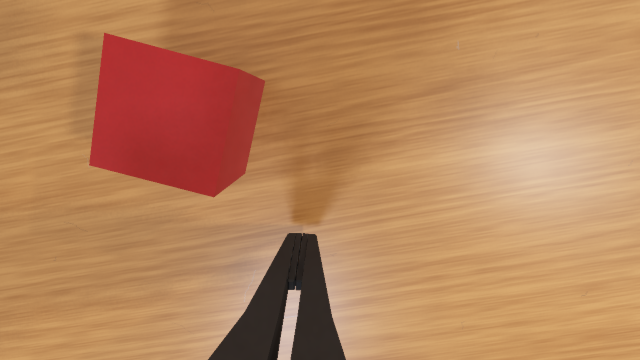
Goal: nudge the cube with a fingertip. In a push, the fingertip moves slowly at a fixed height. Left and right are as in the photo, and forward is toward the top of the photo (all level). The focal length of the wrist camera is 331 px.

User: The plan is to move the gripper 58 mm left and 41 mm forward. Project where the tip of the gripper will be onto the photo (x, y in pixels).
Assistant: [155, 138]

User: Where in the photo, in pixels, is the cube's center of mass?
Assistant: [189, 117]

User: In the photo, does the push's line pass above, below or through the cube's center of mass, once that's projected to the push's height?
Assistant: Below it

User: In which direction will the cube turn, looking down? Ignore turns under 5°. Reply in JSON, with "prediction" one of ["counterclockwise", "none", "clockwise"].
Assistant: {"prediction": "clockwise"}
